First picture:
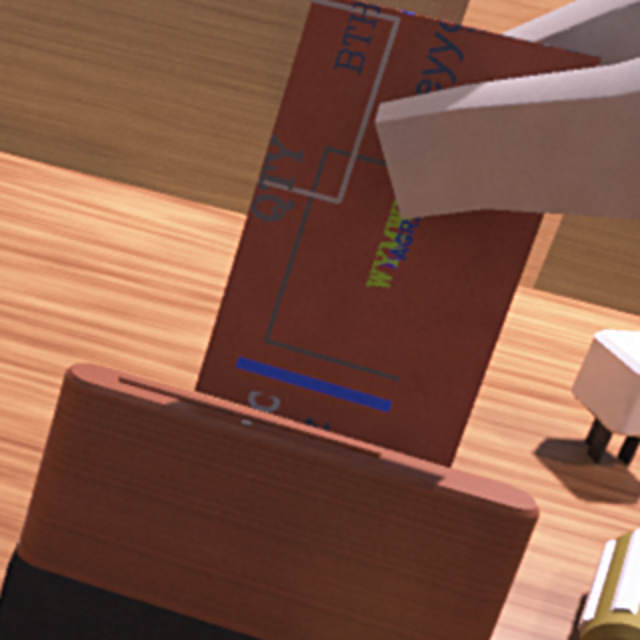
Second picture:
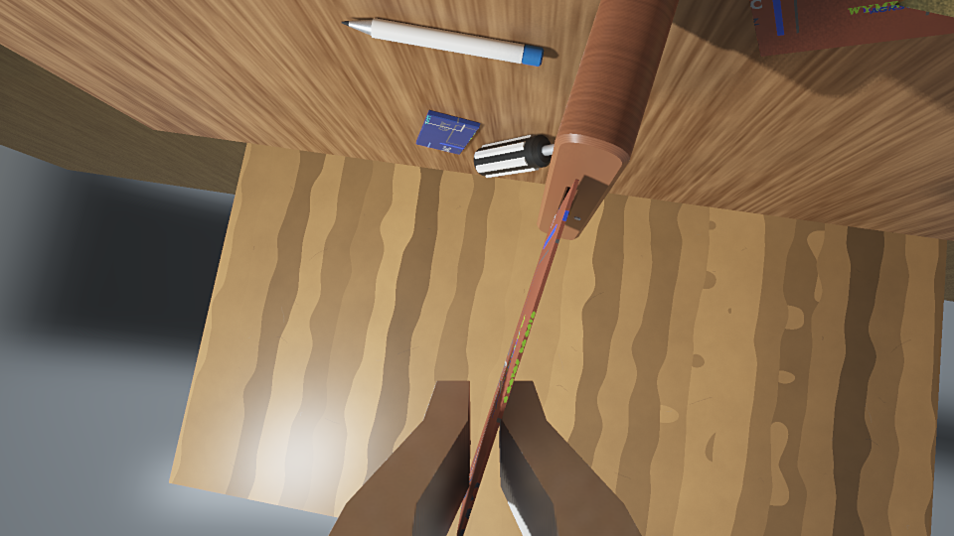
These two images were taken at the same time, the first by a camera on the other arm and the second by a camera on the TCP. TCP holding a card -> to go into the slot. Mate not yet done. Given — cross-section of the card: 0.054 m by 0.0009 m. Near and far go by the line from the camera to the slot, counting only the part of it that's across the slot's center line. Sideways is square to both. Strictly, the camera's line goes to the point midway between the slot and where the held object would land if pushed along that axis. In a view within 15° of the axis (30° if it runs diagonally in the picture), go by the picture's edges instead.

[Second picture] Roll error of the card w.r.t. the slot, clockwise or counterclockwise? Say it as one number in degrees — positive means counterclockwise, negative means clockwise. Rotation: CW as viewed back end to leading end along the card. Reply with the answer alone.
-2
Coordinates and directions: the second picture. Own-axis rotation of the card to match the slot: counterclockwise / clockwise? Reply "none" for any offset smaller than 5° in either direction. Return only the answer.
none
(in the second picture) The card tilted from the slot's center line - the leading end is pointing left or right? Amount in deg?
0°
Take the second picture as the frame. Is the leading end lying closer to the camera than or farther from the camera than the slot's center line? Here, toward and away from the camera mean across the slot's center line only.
Closer
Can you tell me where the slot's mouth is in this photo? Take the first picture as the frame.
(247, 416)
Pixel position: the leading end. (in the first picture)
(319, 428)
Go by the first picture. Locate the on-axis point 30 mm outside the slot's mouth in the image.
(289, 284)
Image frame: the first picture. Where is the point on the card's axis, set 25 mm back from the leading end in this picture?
(356, 318)
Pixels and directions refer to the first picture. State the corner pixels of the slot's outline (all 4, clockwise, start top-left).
(119, 377), (379, 453), (379, 457), (118, 381)
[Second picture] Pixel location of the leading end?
(562, 205)
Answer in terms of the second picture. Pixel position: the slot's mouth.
(562, 213)
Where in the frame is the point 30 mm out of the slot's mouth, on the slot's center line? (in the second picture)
(533, 306)
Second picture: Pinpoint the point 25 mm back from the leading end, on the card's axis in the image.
(534, 290)
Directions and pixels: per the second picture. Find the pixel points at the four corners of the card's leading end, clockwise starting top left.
(574, 180), (578, 181), (553, 223), (551, 222)
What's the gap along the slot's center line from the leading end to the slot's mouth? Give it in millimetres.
1.6 mm
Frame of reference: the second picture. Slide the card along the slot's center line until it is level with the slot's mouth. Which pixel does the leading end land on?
(564, 200)
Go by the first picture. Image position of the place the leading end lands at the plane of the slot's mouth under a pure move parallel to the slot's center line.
(317, 435)
